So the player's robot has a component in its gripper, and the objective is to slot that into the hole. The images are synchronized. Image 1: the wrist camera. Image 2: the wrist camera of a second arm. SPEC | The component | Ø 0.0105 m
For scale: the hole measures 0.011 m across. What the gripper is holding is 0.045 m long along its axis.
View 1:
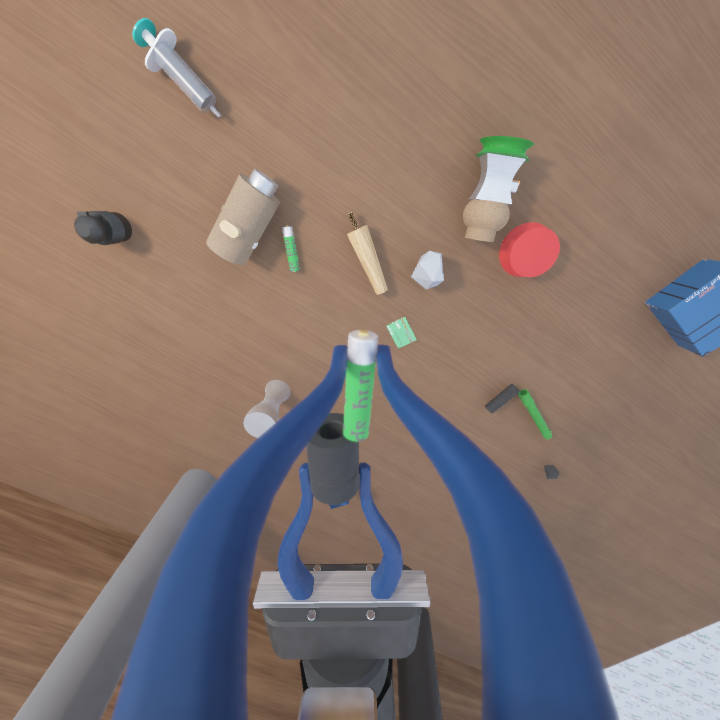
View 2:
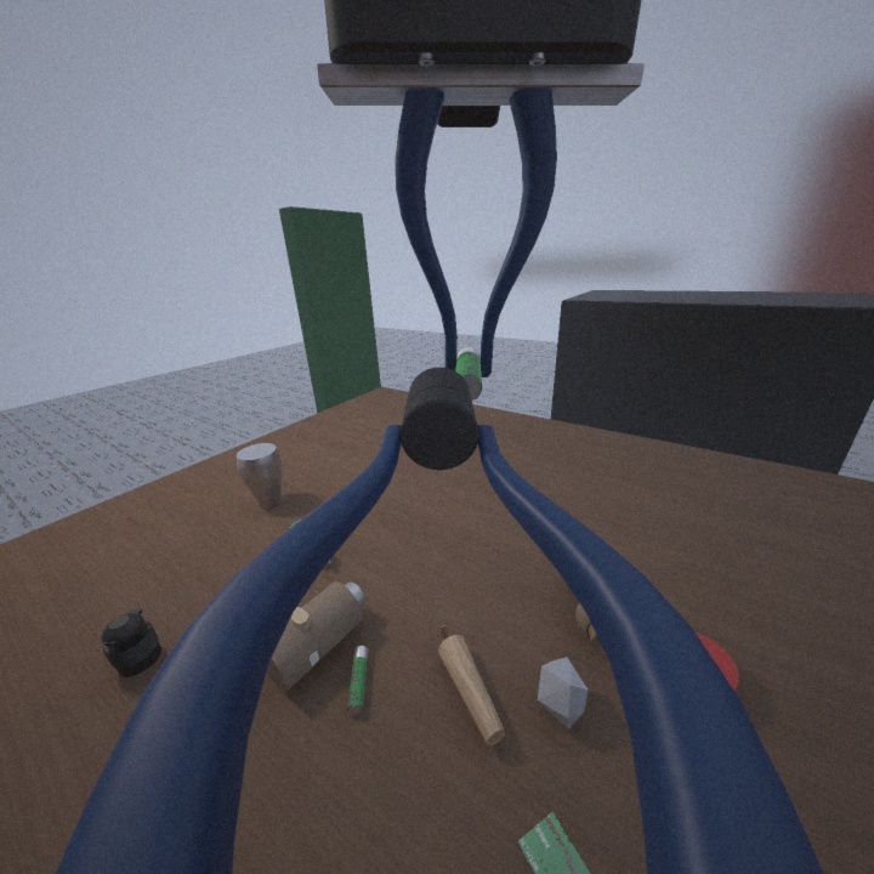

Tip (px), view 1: (356, 433)
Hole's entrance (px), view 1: (331, 429)
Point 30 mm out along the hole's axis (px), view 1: (327, 367)
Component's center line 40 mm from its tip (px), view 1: (362, 345)
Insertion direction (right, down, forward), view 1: [0.01, 0.89, 0.45]
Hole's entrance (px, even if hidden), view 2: (439, 397)
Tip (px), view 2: (467, 388)
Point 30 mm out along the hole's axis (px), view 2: (439, 373)
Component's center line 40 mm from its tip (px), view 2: (468, 360)
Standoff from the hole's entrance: 1 mm
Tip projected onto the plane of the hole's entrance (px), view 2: (467, 388)
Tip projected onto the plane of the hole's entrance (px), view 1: (356, 434)

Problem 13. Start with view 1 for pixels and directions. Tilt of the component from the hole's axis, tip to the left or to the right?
Left

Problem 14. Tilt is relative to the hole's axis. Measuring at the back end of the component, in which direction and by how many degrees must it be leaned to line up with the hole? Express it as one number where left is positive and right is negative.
+4°

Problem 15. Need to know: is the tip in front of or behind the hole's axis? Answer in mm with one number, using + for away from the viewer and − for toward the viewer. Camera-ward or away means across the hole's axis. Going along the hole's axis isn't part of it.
-4

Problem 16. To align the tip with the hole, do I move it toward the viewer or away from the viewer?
Away

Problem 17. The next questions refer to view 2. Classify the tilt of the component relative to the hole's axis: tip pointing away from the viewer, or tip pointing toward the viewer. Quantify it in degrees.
Toward, 1°
